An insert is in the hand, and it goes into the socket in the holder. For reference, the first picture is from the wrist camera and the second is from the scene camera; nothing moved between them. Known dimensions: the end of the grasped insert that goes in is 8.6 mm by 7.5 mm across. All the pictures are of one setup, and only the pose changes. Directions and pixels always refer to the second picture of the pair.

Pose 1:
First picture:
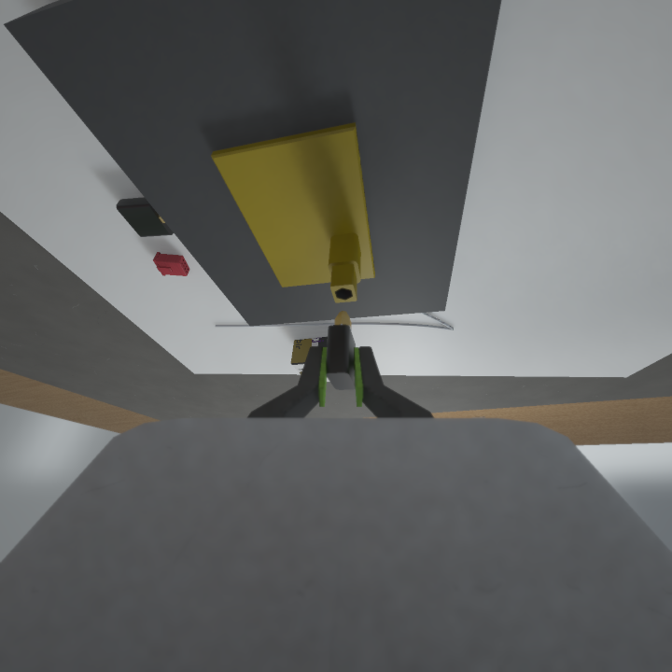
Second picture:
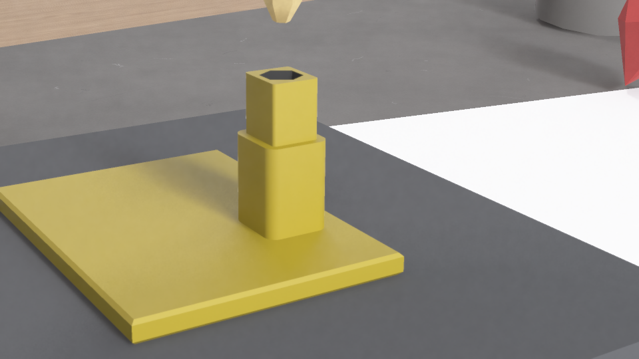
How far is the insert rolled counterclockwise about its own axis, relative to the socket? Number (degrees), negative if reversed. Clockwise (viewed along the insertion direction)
-0.7

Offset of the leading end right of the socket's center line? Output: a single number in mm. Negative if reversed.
0

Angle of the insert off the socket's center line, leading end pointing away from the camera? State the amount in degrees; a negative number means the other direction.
+4.8

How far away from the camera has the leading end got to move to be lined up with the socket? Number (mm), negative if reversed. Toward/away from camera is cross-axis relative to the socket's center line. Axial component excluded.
-1
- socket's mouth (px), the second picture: x=281, y=75
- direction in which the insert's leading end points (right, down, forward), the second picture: [-0.06, 0.91, 0.41]

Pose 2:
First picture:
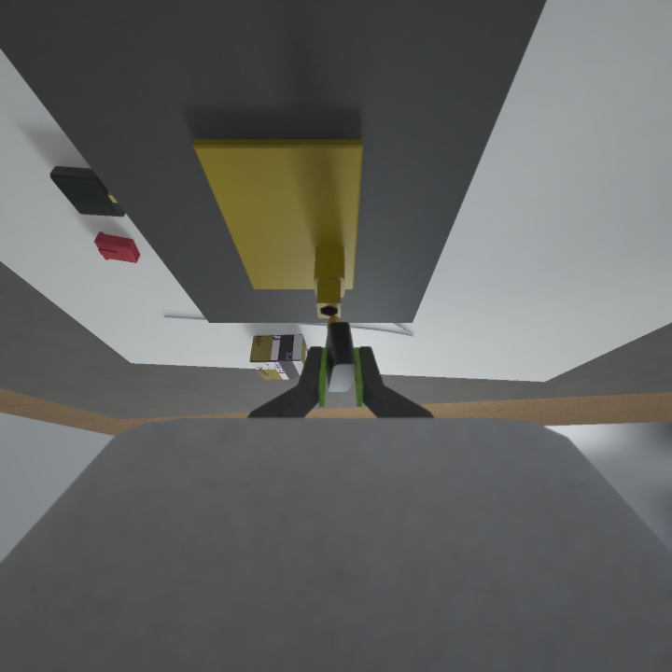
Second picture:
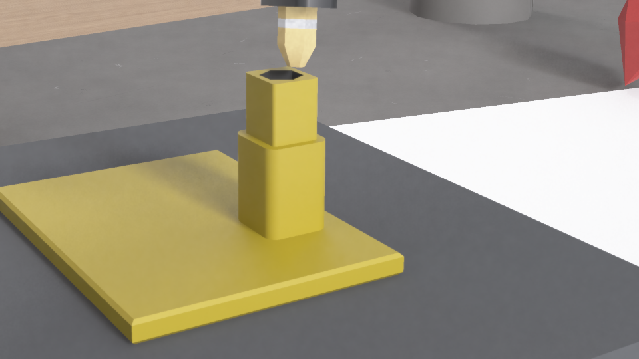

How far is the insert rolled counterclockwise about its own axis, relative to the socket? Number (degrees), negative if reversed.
-8.5

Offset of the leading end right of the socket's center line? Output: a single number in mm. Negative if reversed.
+3

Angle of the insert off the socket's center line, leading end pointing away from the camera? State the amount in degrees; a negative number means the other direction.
-10.2

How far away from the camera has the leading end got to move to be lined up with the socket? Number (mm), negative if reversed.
+1
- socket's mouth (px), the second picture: x=281, y=75
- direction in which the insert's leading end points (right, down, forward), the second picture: [-0.04, 0.99, 0.16]

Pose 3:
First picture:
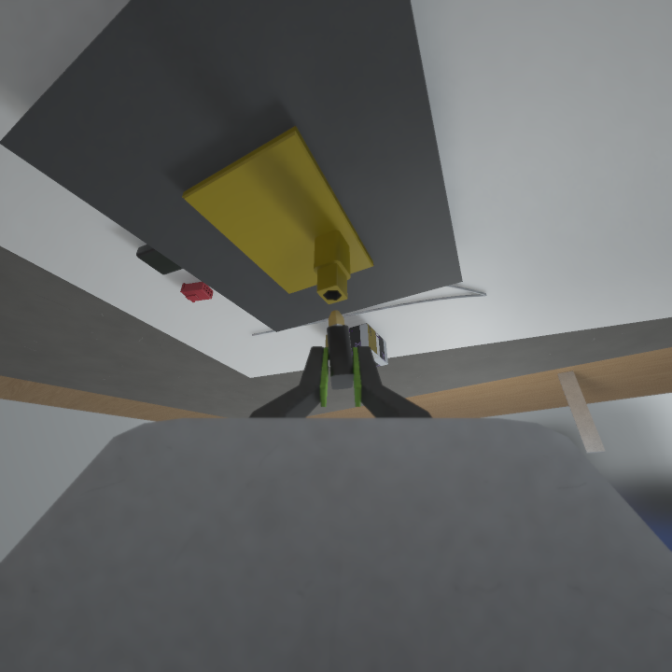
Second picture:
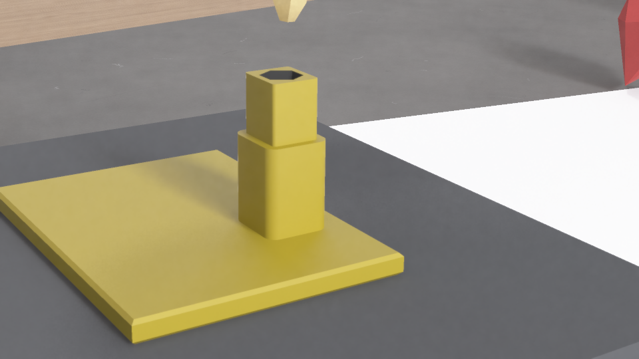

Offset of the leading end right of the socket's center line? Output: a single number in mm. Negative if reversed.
+1

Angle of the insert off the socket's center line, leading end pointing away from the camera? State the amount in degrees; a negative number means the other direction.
+3.2

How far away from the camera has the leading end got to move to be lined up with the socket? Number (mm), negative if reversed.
-3
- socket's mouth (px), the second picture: x=281, y=75
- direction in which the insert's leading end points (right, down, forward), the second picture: [-0.10, 0.92, 0.38]

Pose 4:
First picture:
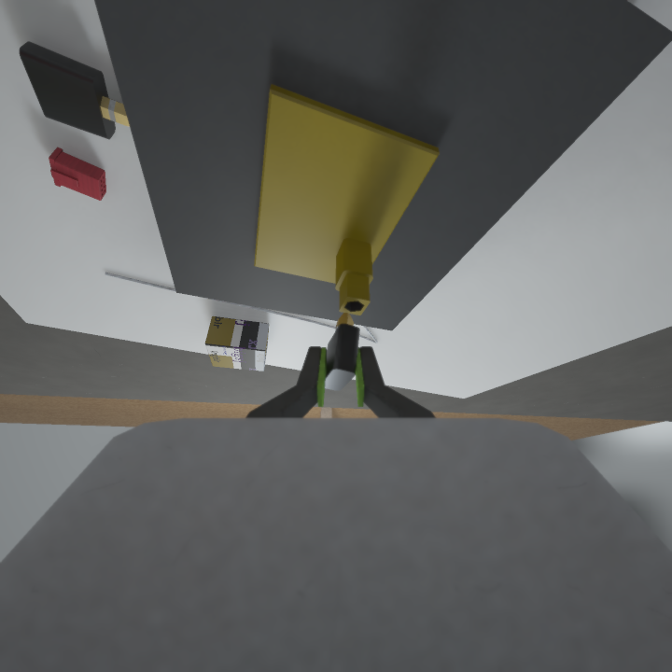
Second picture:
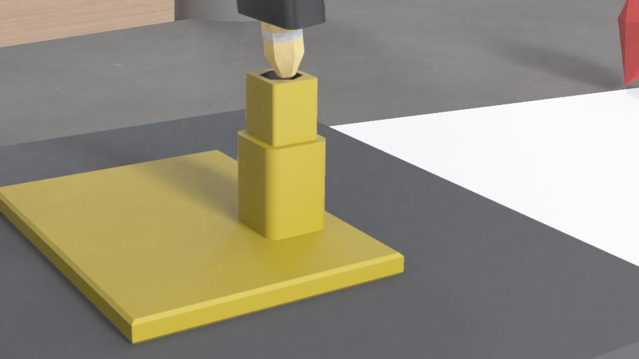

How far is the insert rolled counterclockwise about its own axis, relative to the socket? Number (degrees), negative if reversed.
+0.6

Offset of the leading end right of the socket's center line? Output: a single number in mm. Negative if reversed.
+1

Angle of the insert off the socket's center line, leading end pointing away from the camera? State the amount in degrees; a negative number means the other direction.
+3.9

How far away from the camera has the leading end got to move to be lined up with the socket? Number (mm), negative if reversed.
+6
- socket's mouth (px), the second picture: x=281, y=75
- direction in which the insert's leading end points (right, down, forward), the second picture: [0.08, 0.91, 0.40]

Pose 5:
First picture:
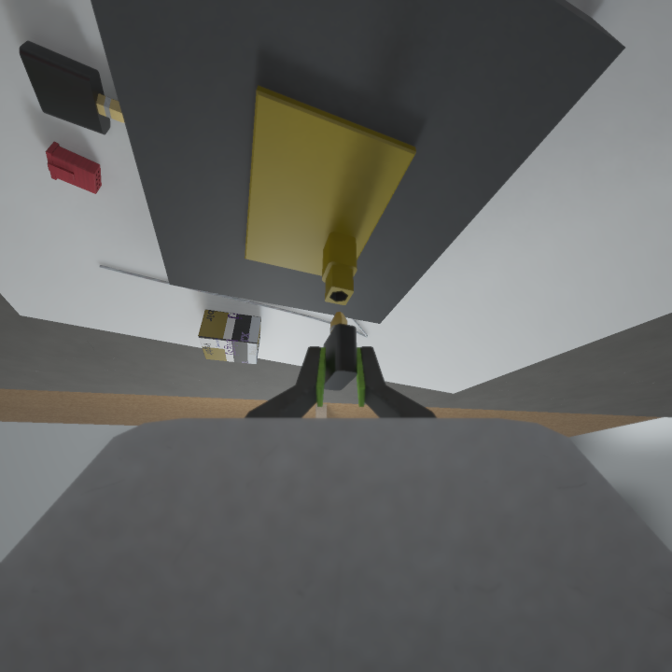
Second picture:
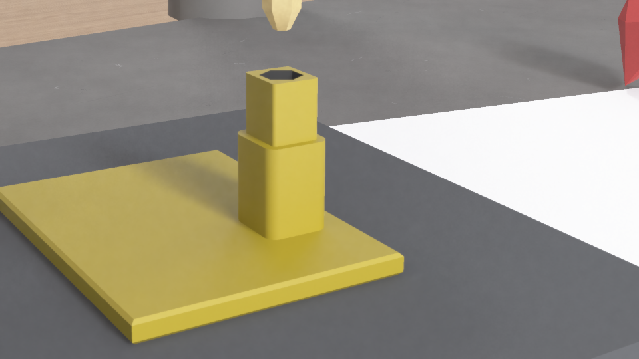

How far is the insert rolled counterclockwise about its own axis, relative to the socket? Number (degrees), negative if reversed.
0.0

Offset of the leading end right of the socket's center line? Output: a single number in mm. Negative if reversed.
0

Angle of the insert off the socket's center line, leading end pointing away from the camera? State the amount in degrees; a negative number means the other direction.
-0.4

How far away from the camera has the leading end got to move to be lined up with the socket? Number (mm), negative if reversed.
0
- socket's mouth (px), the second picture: x=281, y=75
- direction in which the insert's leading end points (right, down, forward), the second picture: [-0.01, 0.95, 0.33]

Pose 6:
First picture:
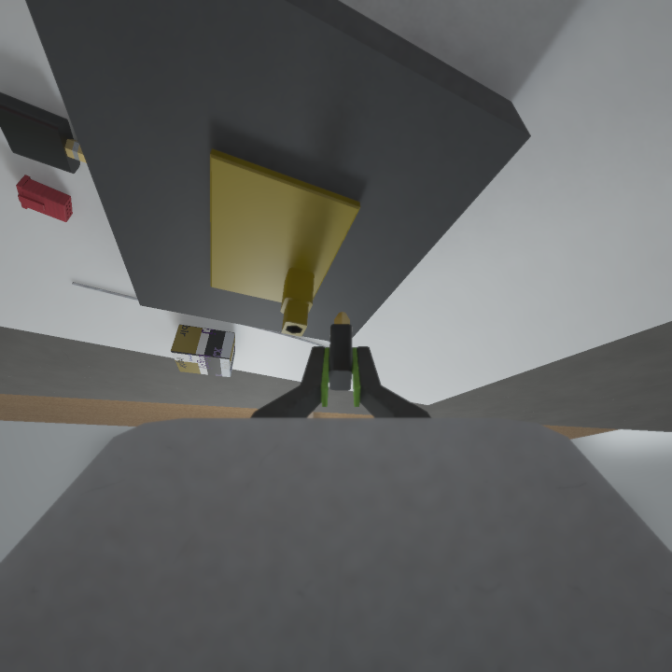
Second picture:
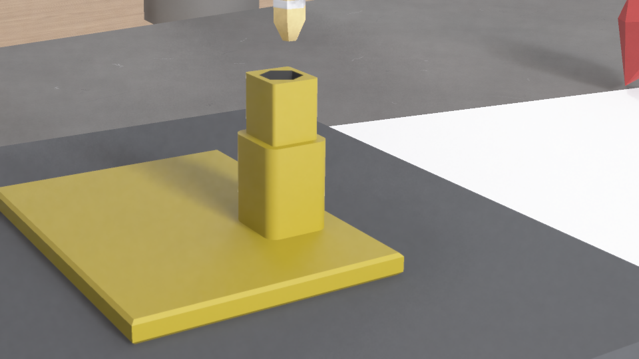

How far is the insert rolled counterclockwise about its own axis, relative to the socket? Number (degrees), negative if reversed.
+21.3

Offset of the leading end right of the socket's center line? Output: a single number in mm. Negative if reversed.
+2

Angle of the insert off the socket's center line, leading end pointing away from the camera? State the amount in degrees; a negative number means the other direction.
+0.8

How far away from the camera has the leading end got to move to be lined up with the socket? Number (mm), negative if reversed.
-32
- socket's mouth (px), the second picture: x=281, y=75
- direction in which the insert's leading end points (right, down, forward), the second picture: [0.00, 0.94, 0.34]
